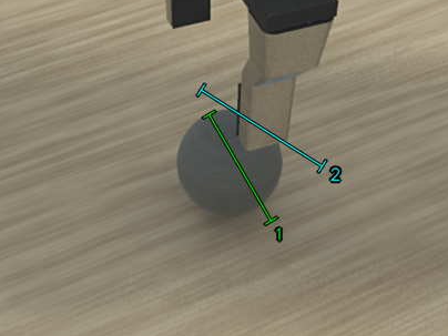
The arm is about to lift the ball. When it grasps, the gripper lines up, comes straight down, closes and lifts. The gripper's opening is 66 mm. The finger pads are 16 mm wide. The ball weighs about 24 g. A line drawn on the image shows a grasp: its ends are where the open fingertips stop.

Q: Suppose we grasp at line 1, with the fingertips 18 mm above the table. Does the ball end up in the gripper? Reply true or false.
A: true
